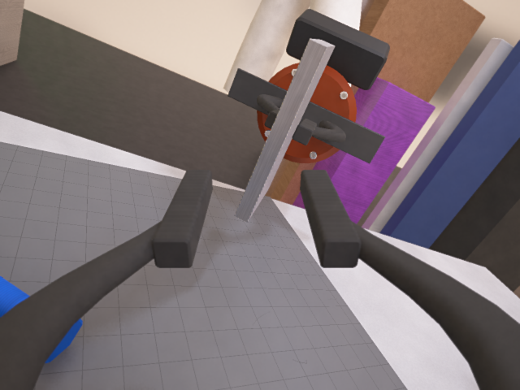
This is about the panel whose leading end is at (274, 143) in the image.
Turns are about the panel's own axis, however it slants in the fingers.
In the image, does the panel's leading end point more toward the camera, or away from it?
toward

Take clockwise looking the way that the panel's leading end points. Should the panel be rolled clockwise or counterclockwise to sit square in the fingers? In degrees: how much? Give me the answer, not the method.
0°
